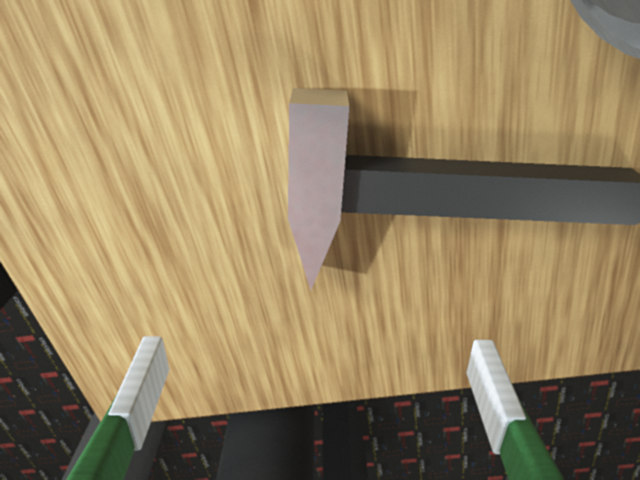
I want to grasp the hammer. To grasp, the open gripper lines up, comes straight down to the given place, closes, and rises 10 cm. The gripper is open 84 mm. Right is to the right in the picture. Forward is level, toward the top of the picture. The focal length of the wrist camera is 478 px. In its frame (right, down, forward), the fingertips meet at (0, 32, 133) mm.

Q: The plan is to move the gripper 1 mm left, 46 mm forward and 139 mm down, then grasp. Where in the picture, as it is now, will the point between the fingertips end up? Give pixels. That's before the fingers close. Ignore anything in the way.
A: (318, 69)

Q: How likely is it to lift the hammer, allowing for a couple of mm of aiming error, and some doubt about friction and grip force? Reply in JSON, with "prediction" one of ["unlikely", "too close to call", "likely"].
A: {"prediction": "unlikely"}

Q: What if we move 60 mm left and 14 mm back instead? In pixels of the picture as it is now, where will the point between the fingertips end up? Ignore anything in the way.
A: (115, 389)

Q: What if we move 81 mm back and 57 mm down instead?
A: (319, 391)
